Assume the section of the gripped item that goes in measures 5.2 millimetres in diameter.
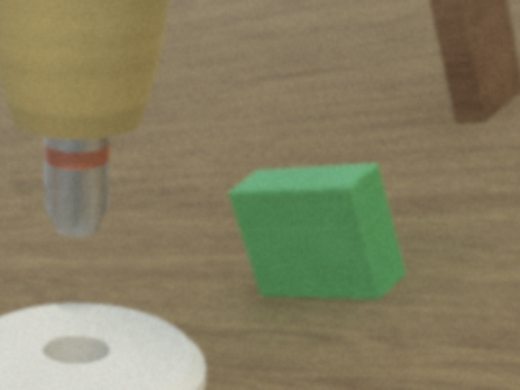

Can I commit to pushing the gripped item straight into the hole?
Yes. It's lined up and straight, so push it straight in.
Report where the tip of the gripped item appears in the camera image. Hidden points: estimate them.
(76, 229)
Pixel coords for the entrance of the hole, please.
(76, 348)
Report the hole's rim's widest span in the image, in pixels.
67 px
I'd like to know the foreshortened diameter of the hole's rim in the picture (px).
29 px
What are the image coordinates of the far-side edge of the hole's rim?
(76, 333)
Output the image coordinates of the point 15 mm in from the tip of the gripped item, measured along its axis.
(76, 42)
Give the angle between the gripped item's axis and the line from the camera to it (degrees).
69.1°
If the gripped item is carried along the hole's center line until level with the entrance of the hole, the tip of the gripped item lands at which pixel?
(76, 348)
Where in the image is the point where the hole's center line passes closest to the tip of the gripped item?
(76, 229)
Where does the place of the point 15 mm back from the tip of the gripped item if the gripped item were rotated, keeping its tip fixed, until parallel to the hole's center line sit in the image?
(77, 42)
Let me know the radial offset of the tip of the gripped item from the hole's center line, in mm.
0 mm
